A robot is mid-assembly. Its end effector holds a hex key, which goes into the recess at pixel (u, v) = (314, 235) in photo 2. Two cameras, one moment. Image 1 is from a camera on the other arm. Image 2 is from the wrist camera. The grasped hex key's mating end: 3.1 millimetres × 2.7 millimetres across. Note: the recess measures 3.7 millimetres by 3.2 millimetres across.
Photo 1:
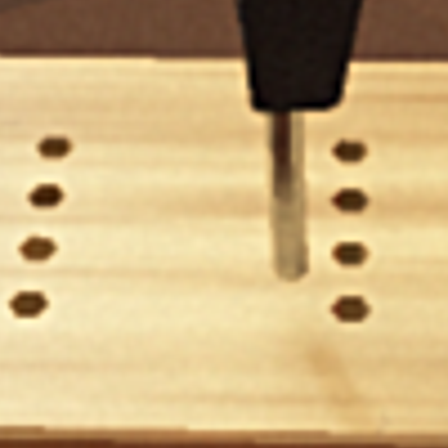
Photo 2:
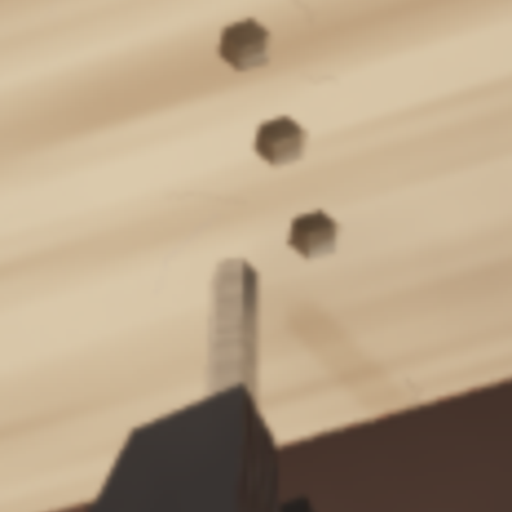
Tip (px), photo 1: (290, 271)
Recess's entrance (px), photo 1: (351, 309)
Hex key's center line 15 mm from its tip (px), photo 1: (284, 133)
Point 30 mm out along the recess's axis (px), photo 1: (361, 15)
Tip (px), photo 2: (234, 275)
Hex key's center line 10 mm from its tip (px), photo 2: (232, 363)
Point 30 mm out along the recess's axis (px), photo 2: (336, 504)
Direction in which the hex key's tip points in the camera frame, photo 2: [0.03, -0.42, 0.91]
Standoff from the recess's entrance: 4 mm
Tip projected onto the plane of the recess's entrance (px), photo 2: (234, 248)
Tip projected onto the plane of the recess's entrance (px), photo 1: (290, 301)
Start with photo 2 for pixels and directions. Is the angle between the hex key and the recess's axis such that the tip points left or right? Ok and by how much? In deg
Right, 1°
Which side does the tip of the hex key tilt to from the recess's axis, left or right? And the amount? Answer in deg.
Right, 1°
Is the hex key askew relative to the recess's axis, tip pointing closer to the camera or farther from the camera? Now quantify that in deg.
Closer, 2°
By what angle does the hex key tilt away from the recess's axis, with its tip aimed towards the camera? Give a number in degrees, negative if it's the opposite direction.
2
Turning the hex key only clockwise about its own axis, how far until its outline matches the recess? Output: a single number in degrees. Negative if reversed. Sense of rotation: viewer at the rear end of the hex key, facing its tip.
-8
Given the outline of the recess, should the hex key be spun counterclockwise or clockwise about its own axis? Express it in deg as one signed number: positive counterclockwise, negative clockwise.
8
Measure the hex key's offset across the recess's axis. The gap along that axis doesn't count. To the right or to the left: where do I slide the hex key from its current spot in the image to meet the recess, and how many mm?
To the right, 5 mm
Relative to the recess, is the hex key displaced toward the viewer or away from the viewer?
Away from the viewer
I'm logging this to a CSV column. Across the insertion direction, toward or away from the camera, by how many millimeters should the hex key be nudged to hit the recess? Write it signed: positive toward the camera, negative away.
1
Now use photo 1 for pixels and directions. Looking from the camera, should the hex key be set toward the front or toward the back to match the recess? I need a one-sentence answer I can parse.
It should be set toward the front.
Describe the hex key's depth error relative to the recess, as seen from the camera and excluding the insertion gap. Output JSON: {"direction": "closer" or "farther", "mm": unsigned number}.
{"direction": "farther", "mm": 1}
